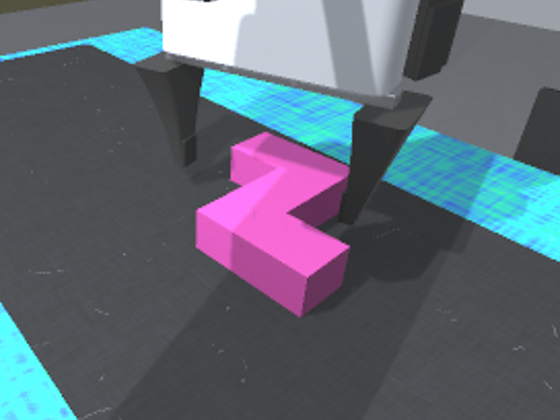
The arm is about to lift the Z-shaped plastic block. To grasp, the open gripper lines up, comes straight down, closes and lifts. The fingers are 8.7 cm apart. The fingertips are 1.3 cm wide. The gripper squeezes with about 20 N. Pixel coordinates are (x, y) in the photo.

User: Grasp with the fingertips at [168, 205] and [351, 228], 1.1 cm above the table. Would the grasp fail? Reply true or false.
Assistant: false
